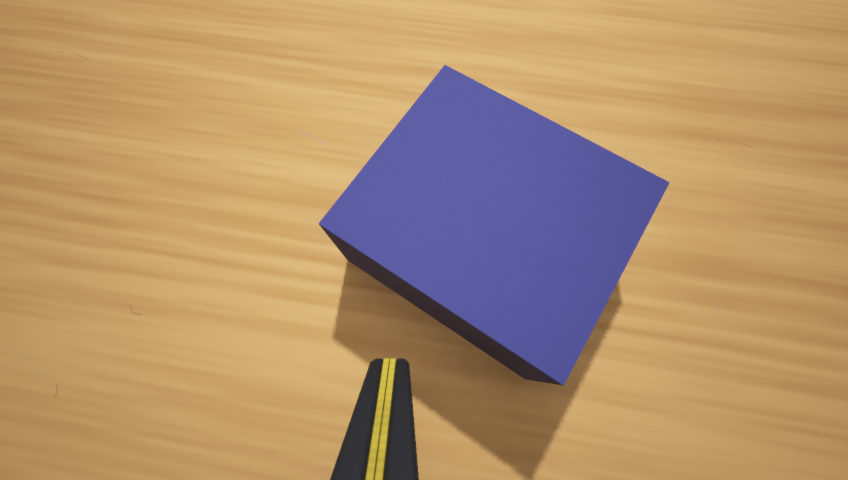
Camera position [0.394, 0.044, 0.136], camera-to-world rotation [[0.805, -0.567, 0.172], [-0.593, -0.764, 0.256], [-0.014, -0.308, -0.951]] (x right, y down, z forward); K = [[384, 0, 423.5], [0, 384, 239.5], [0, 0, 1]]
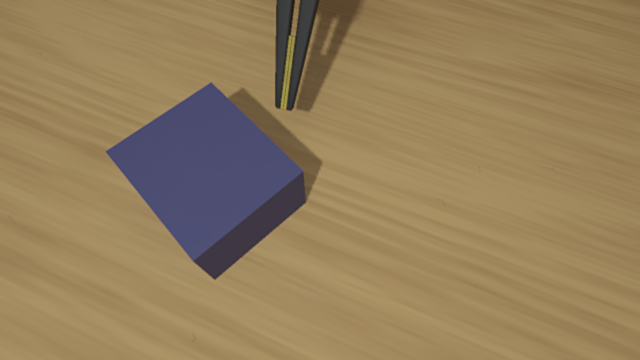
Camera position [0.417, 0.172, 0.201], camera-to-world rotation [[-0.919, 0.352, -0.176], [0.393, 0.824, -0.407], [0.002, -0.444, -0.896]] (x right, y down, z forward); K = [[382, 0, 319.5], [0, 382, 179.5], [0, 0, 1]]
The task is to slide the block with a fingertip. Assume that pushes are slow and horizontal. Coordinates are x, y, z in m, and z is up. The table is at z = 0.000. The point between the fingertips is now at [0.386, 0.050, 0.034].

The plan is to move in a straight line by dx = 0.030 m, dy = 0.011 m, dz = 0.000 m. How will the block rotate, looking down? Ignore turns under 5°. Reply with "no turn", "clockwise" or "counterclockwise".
no turn
